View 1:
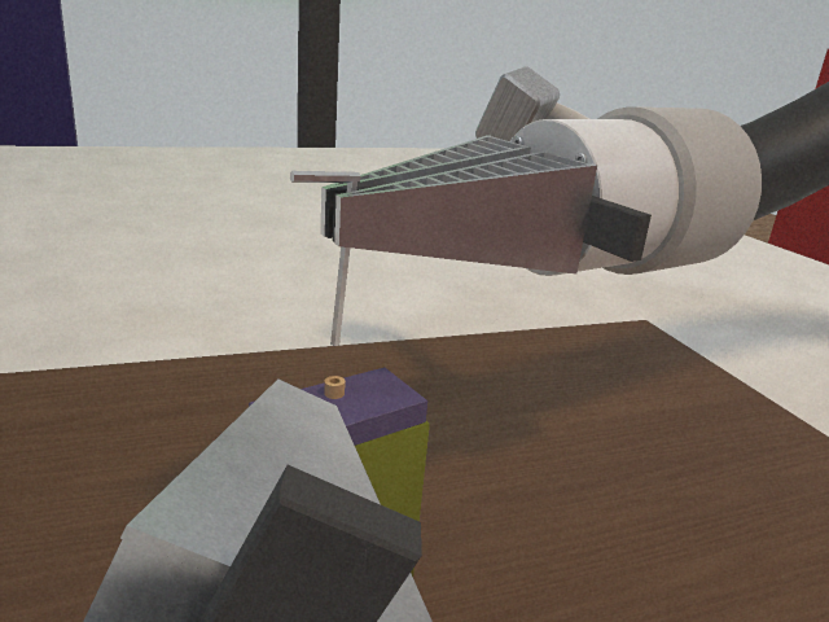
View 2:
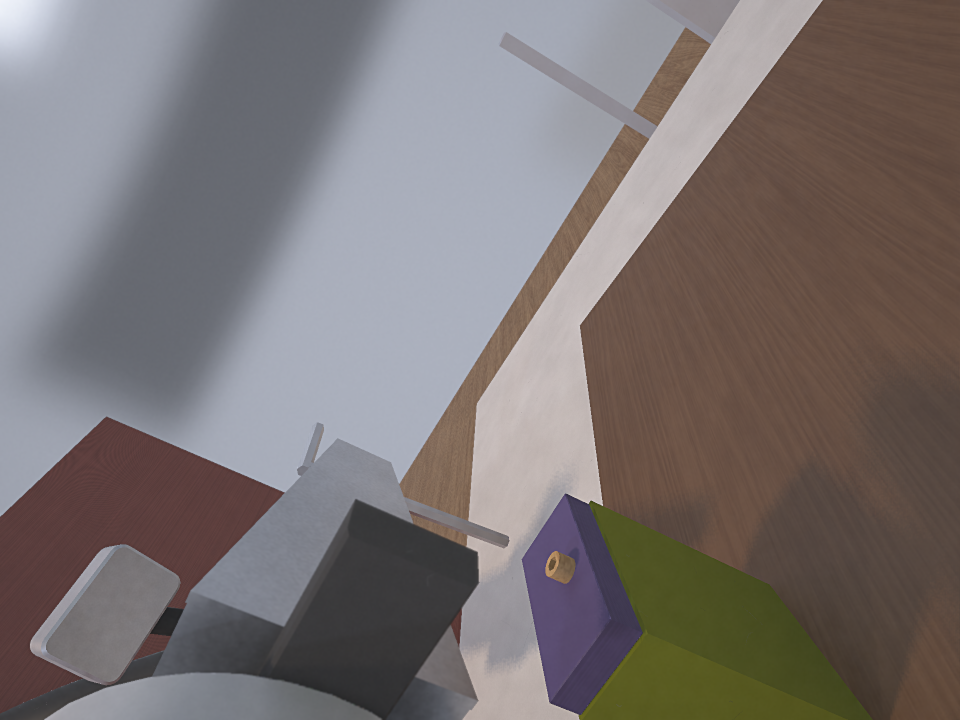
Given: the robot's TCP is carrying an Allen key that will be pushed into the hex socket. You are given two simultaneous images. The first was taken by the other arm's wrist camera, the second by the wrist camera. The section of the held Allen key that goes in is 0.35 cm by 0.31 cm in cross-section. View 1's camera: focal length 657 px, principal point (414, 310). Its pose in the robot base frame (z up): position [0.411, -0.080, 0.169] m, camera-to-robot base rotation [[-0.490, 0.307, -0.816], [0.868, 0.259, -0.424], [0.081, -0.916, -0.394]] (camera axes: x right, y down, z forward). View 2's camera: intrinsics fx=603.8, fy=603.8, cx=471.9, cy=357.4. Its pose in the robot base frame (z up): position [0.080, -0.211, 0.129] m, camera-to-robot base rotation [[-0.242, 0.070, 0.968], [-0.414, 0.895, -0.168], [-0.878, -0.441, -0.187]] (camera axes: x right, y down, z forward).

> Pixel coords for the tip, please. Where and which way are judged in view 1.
(334, 344)
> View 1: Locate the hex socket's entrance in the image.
(334, 380)
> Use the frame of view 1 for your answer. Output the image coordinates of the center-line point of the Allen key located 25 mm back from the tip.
(342, 277)
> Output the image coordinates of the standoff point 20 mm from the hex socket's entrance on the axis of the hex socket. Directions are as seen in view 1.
(336, 330)
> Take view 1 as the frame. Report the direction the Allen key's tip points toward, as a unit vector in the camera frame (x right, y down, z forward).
[-0.14, 0.91, 0.38]
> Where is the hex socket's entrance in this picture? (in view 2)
(552, 563)
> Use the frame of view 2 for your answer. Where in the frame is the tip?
(506, 542)
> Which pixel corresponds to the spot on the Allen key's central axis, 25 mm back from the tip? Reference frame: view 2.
(424, 511)
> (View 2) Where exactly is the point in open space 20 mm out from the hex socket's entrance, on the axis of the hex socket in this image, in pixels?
(489, 536)
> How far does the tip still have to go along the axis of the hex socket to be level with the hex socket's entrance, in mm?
14.6 mm
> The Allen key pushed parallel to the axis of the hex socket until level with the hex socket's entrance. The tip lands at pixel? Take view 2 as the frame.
(552, 562)
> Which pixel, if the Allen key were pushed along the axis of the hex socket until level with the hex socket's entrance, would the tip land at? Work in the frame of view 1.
(333, 381)
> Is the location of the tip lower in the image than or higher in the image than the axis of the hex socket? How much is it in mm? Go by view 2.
Higher, 0.3 mm
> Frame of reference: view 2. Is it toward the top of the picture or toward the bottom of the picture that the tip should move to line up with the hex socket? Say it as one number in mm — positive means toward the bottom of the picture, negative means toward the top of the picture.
0.3
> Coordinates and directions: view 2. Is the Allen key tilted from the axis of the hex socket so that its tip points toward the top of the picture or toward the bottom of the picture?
Up
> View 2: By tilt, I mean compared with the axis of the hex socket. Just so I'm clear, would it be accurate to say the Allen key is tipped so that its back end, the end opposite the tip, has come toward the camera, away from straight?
Yes
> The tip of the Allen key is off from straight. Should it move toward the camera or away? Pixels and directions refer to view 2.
toward
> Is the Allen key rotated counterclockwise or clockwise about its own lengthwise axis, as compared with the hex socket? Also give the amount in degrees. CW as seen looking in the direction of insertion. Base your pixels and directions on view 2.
Can't tell exactly from this view: somewhere between 25° clockwise and 11° counterclockwise. A closer look or another angle would help.
